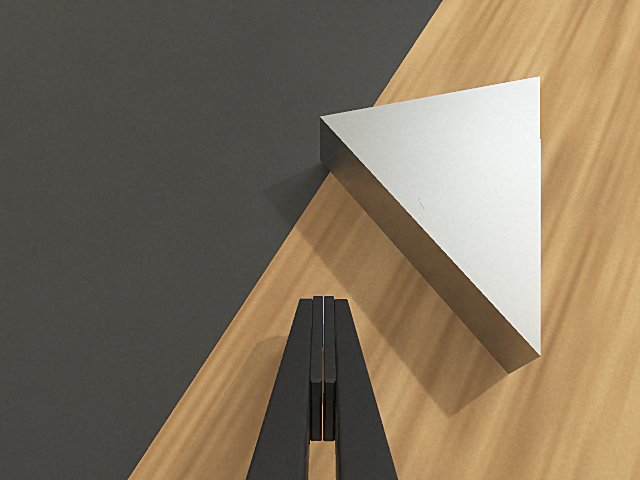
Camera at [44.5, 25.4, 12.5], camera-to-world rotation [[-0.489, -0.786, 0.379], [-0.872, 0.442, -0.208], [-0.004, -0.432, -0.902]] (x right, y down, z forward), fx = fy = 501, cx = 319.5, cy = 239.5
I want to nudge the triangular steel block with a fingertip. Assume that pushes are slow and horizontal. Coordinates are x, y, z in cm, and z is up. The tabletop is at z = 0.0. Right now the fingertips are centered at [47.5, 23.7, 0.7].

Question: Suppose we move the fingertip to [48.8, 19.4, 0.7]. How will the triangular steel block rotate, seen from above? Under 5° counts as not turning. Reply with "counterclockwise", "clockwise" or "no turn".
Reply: no turn

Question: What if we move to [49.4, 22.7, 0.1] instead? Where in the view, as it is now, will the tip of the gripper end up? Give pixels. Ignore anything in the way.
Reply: [319, 252]

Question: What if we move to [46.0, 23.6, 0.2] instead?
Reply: [354, 380]

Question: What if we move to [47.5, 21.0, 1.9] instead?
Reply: [424, 252]

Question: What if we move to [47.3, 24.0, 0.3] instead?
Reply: [315, 341]
